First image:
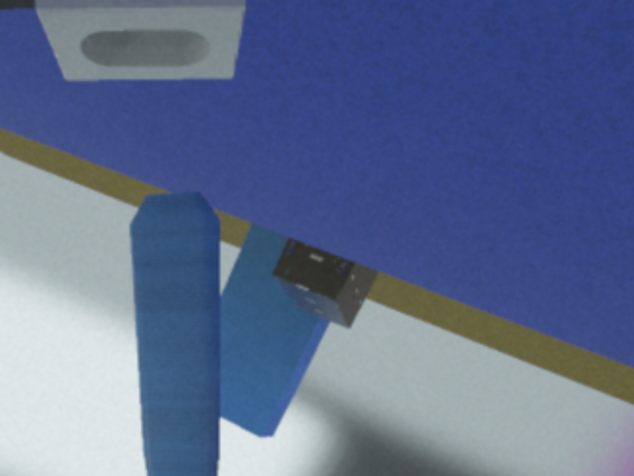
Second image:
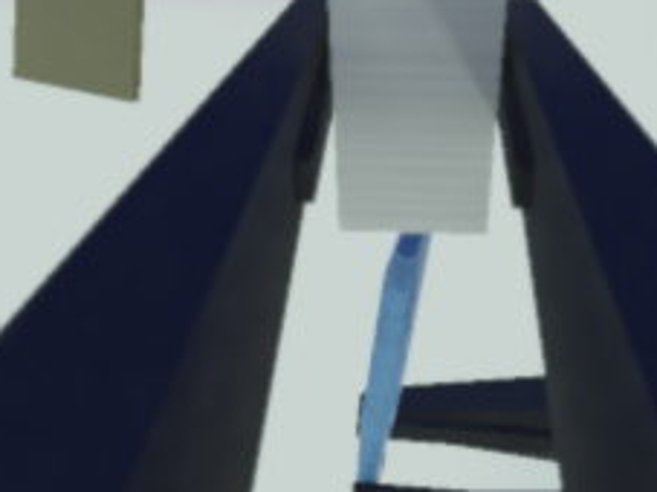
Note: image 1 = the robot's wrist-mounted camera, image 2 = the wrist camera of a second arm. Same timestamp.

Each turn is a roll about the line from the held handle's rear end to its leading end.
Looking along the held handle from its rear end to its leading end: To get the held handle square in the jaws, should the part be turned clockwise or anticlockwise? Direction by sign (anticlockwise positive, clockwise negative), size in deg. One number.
-14
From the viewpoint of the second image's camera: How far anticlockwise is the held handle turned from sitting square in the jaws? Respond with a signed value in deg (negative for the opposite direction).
-14
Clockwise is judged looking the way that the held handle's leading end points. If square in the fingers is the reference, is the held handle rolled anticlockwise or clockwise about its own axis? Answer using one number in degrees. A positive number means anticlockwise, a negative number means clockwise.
+14
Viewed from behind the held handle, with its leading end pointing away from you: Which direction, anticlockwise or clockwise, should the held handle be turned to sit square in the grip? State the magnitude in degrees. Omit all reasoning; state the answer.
14 degrees clockwise
